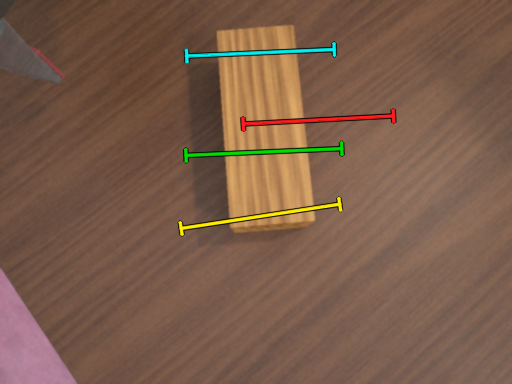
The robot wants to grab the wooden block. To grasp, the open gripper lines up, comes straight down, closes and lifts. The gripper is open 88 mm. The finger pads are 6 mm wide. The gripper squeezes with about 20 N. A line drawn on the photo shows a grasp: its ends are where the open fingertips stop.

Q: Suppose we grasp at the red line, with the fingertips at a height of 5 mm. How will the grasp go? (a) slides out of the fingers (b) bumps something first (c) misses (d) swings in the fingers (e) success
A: b
